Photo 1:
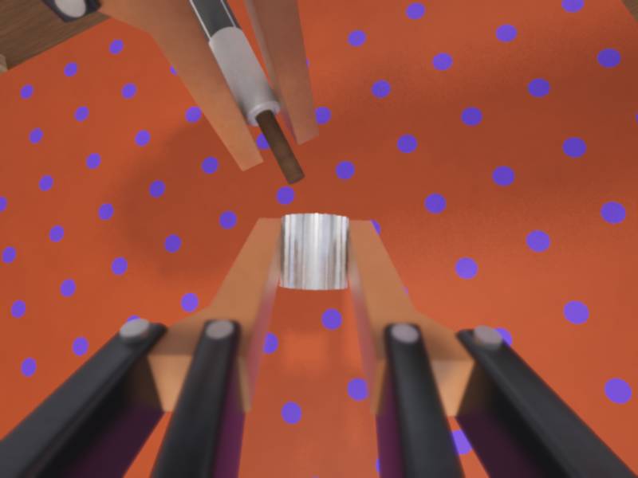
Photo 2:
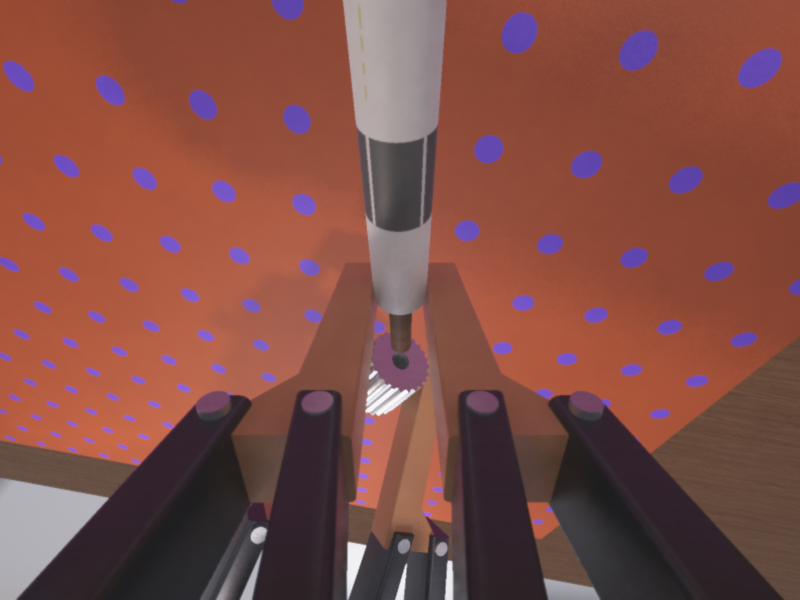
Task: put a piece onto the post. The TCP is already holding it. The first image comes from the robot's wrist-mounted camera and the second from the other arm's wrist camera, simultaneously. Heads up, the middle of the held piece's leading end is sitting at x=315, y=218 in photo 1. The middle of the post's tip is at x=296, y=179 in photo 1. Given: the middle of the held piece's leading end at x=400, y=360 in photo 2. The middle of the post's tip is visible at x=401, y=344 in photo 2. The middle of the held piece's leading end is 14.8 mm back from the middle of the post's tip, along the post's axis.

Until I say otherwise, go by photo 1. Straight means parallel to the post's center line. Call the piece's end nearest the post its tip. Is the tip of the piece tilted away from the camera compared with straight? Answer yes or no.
yes

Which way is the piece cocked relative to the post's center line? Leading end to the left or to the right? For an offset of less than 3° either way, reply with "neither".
right

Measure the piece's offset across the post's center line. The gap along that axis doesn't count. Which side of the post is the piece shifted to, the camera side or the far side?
The far side, 1.9 mm.

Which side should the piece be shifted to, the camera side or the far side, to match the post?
The camera side, 1.9 mm.

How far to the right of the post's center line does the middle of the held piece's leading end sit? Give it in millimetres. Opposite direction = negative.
-0.4
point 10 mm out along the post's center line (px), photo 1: x=309, y=205
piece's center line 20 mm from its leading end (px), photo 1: x=314, y=275
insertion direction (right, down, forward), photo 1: [-0.45, -0.89, 0.04]
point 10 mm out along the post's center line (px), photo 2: x=401, y=358
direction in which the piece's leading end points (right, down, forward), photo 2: [0.46, -0.53, -0.71]
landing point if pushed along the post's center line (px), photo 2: x=400, y=338
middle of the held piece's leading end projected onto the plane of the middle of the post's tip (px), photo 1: x=296, y=181

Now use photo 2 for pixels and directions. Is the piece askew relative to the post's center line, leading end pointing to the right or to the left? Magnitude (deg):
right, 28°

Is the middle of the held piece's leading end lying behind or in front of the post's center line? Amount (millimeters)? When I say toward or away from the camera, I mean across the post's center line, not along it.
behind, 1.9 mm
